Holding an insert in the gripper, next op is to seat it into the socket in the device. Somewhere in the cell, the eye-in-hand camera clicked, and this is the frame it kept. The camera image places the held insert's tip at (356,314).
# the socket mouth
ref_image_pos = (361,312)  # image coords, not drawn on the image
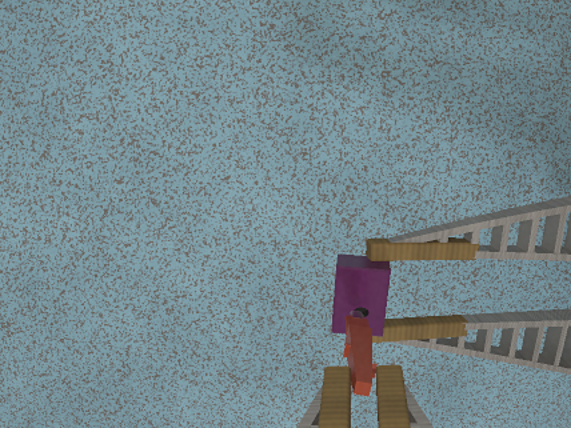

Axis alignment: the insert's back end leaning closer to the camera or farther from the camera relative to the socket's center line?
Closer

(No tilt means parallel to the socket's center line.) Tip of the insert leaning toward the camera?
No

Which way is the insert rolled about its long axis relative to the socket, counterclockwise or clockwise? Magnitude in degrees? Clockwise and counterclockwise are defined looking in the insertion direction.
Clockwise, 7 degrees

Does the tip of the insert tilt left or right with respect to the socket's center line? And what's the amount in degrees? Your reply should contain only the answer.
Left, 1 degree

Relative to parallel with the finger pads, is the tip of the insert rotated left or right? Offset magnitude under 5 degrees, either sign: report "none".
none

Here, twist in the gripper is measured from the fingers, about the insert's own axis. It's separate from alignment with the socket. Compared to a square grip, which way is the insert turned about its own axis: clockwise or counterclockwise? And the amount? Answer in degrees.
Clockwise, 13 degrees

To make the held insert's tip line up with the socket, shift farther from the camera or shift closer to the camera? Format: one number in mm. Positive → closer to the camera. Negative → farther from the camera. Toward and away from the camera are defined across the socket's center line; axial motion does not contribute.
0

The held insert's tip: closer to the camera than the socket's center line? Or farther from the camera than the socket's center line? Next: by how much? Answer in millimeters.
0 mm

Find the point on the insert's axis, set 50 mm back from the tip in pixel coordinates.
(361,369)

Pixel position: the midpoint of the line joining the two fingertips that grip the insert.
(363,377)

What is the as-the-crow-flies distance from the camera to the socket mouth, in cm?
19.3 cm

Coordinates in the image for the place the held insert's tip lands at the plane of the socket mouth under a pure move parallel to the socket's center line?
(356,312)

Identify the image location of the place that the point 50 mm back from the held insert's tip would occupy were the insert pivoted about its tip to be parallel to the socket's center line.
(357,385)
